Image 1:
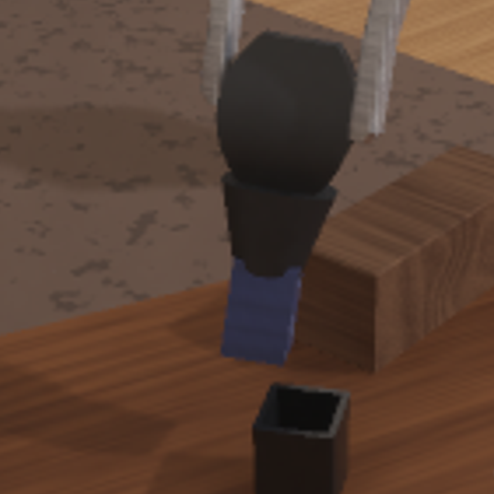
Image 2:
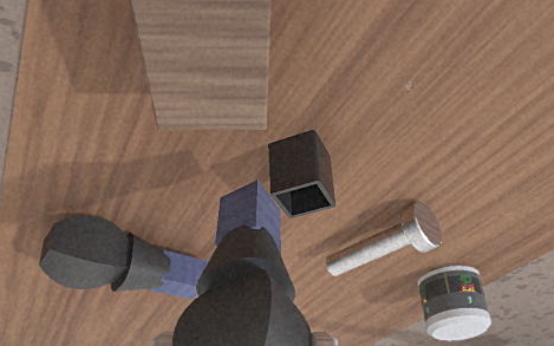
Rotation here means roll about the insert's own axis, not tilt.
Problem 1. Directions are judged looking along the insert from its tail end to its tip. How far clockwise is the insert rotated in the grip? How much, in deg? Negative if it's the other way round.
-30
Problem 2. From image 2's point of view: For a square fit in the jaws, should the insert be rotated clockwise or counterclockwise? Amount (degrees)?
30° clockwise
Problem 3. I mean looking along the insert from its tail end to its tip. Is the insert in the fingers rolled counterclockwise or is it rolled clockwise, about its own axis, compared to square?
counterclockwise
